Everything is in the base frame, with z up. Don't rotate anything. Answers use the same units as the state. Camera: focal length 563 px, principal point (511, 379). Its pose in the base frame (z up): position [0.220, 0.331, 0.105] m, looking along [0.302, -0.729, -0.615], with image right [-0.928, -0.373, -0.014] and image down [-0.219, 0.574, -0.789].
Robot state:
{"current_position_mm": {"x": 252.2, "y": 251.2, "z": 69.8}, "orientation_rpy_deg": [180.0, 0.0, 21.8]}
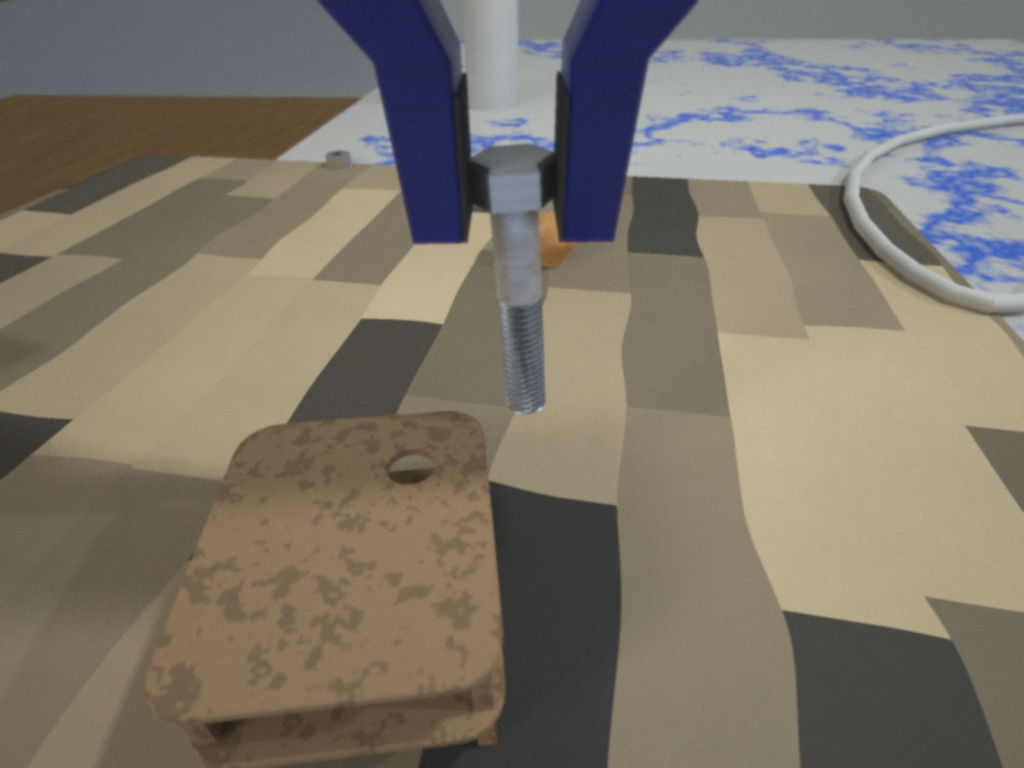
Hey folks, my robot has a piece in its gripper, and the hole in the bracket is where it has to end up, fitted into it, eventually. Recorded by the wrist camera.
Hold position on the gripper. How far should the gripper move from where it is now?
{"x": 0.0, "y": 0.0, "z": 0.0}
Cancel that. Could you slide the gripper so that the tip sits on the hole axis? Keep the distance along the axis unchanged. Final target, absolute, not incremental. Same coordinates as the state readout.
{"x": 266.4, "y": 273.2, "z": 69.8}
